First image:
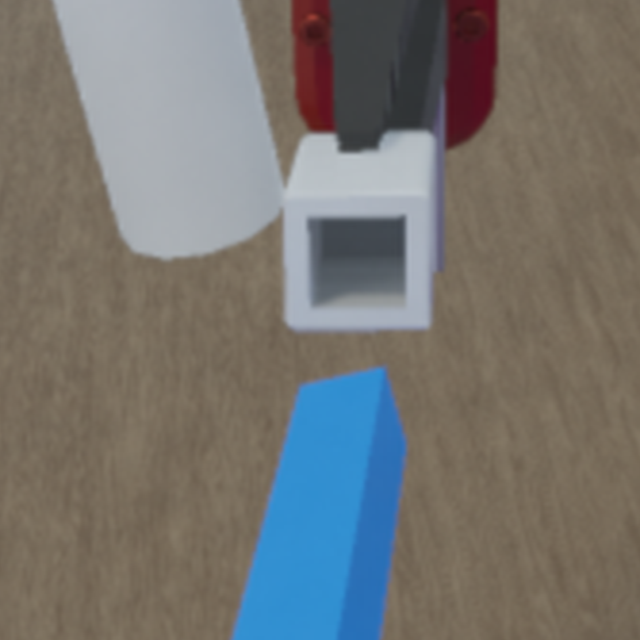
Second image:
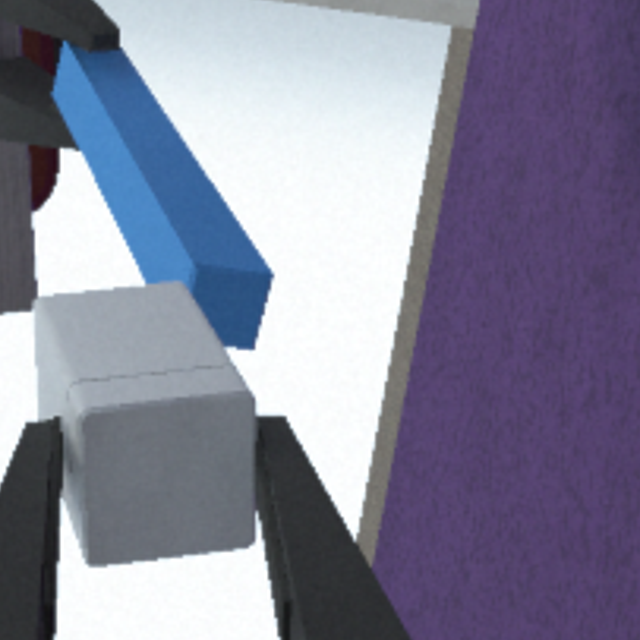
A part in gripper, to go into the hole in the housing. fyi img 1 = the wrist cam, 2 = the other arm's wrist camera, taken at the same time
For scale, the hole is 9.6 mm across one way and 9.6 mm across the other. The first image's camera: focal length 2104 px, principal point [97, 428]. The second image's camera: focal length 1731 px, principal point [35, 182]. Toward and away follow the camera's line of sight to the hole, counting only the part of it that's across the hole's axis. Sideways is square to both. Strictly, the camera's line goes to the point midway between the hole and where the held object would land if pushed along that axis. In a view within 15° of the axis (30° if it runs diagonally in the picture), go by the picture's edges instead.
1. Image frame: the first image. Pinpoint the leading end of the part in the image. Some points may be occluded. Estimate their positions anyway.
[354, 413]
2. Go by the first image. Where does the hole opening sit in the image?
[357, 263]
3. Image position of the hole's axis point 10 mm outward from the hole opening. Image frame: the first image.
[351, 294]
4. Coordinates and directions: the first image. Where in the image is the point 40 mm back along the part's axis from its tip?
[316, 601]
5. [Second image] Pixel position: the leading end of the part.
[225, 309]
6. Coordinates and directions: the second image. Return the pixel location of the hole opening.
[111, 358]
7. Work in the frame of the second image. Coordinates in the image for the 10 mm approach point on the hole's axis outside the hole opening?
[91, 316]
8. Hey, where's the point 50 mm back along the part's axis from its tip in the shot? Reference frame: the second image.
[129, 145]
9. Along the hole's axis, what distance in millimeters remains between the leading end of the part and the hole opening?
8.0 mm
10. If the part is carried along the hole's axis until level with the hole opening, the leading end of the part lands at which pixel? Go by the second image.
[246, 342]
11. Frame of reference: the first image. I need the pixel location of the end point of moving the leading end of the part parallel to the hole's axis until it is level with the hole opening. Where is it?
[358, 384]
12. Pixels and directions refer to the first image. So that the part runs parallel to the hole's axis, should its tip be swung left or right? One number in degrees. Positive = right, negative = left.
-1
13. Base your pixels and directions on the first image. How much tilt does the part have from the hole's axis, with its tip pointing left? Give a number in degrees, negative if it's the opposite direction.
-1
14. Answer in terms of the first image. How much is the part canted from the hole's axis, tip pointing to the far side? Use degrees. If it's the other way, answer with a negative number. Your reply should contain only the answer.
-1
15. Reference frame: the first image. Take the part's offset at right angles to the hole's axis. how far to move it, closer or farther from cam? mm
closer, 12.8 mm
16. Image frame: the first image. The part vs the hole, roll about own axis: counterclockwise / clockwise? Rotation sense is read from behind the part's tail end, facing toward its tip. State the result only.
counterclockwise
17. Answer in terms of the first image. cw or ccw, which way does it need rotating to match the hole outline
cw
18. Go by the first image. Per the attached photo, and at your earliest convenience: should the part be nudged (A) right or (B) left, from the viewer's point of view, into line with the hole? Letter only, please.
B
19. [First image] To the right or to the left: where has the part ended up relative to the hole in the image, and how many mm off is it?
To the right, 2.0 mm
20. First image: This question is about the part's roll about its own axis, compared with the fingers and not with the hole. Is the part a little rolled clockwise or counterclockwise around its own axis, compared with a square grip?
counterclockwise
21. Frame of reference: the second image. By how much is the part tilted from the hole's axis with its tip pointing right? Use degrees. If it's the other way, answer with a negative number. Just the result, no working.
-2
